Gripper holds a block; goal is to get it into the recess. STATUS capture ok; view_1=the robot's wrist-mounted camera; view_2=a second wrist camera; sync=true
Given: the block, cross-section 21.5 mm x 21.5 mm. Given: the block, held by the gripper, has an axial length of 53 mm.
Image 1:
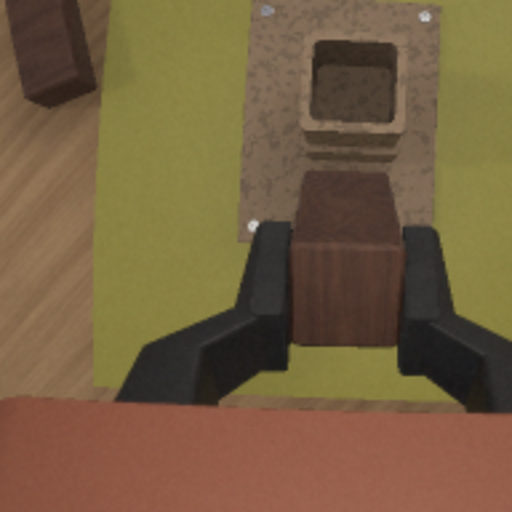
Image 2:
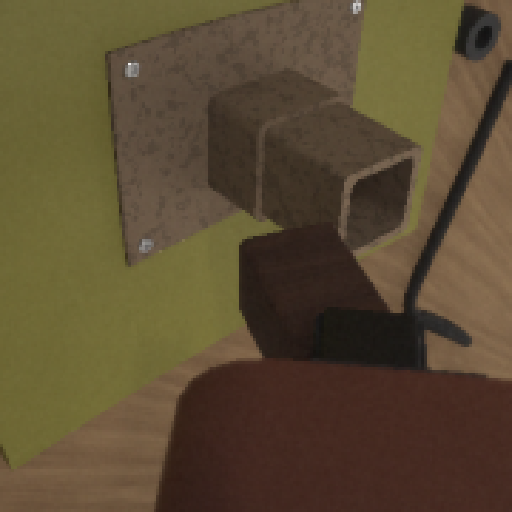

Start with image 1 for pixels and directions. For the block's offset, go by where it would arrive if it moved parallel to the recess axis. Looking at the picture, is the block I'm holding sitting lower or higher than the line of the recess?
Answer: lower
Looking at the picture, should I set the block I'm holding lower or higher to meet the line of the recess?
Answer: higher
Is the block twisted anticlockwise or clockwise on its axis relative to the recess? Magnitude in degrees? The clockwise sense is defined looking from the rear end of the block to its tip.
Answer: 0.5° anticlockwise
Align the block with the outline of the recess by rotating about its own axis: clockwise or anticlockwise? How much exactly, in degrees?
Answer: 0.5° clockwise
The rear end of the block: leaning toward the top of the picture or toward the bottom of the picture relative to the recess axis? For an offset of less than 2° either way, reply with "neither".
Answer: Down
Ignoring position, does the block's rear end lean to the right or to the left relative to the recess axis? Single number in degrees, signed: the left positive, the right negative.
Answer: -0.3
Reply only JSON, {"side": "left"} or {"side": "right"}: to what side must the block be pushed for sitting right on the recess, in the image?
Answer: {"side": "right"}
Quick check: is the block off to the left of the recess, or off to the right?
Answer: It's off to the left.
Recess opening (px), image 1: [354, 81]
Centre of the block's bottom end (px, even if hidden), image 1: [345, 210]
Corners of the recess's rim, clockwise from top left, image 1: [313, 39], [398, 43], [394, 124], [309, 120]
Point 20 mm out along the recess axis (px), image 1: [354, 62]
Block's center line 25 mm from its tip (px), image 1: [345, 245]
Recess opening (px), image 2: [378, 205]
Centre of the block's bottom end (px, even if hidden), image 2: [283, 265]
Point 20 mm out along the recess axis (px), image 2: [439, 244]
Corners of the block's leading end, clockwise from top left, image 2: [241, 239], [328, 222], [321, 288], [241, 307]
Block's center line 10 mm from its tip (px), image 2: [300, 294]
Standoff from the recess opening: 3.8 mm
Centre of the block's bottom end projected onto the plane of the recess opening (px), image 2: [272, 257]
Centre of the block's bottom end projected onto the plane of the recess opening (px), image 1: [345, 211]
